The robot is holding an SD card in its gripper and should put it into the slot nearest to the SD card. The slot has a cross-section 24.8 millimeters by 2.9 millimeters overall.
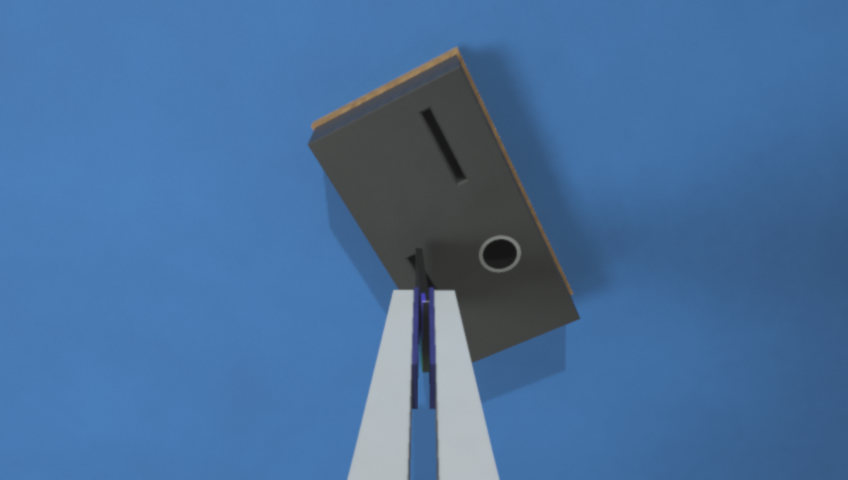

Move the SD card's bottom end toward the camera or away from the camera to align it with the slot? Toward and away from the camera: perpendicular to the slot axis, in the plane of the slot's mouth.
away

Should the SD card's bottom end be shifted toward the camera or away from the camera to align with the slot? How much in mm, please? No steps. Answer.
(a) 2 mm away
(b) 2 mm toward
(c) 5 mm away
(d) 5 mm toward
c

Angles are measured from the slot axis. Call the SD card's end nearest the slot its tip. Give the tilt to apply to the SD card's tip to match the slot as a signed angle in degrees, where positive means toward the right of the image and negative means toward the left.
+3°

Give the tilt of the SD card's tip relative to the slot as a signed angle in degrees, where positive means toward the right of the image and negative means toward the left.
-3°

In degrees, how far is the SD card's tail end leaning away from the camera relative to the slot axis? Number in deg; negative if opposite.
-1

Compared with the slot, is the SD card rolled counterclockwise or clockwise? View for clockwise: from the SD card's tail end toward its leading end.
clockwise

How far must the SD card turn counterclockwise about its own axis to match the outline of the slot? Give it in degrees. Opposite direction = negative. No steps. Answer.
27

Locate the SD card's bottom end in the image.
(418, 280)

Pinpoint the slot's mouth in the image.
(428, 285)

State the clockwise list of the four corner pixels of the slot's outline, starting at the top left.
(407, 259), (415, 255), (448, 311), (440, 314)

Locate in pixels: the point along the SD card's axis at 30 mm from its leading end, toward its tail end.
(425, 334)

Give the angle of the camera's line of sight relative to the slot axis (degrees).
32 deg

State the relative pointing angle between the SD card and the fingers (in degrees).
4 deg

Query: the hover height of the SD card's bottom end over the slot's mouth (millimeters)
5 mm

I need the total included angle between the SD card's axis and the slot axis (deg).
3 deg
